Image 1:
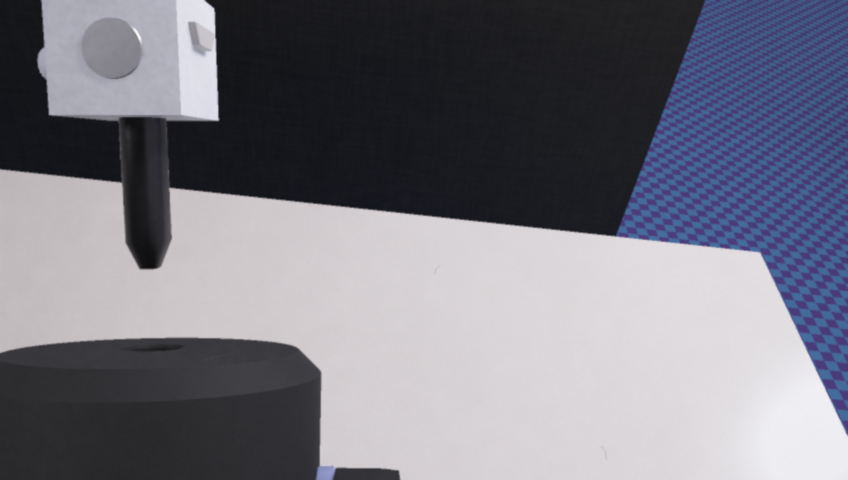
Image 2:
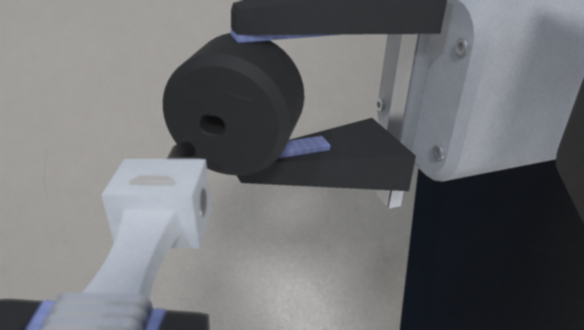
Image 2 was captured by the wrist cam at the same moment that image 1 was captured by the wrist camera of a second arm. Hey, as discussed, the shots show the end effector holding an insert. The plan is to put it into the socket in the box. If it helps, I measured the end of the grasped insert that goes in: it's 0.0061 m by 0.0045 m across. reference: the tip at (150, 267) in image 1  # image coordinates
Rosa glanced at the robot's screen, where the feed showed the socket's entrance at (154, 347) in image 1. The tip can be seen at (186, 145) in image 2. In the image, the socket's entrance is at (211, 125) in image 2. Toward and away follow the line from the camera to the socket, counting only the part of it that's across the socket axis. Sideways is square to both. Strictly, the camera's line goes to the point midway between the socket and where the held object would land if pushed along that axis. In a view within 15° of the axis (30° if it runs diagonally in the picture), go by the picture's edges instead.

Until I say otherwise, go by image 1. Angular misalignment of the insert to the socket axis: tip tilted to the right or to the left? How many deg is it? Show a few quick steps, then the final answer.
Tip at (150, 267)
30 mm back along its center line: (137, 3)
If it were straight, that would be at (157, 15)
The difference has a component of 20.1 px to the left
At about 9.3 px/mm, that's 20.1 / 9.3 = 2.2 mm
Its rear end leans asin(2.2 / 30) = 4° that way, so its tip points to the right
Answer: Right, 4°
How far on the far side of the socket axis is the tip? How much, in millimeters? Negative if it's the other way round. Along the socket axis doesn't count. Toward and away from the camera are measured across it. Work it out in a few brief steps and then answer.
Image 1: tip at (150, 267), socket at (154, 347)
Image 2: tip at (186, 145), socket at (211, 125)
Let g be the gap along the axis, d the offset away from image 1's camera, and s the offset to the right in image 1
s ≈ -0.6 mm
In image 1 it looks 9.3 mm out along the axis: 0.99 g + 0.1 d = 9.3
In image 2 it looks 7.9 mm out along the axis: 0.56 g + 0.69 d - 0.47 s = 7.9
Solving: g = 9.0 mm, d = 3.7 mm
Answer: 3.7
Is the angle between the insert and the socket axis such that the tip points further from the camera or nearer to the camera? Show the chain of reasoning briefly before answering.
If it were straight, the insert would be seen about 90° from end-on
It's seen about 81° from end-on
Its rear end leans 90 - 81 = 9° nearer to the camera, so its tip points further from the camera
Answer: Further
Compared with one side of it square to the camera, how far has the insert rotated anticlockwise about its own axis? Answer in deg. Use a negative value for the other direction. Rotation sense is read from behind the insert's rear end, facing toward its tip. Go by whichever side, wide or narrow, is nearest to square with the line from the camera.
-17
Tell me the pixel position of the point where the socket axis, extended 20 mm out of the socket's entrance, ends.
(159, 170)
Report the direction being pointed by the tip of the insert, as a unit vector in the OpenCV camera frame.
[0.00, 0.99, 0.13]
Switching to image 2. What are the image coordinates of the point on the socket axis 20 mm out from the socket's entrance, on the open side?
(181, 162)
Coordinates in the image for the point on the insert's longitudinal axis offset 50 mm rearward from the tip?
(120, 292)
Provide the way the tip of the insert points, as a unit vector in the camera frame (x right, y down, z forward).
[0.05, -0.53, 0.85]
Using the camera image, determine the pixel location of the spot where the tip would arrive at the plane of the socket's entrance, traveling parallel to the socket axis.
(199, 130)
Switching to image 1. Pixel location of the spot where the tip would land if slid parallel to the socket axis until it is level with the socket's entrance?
(148, 344)
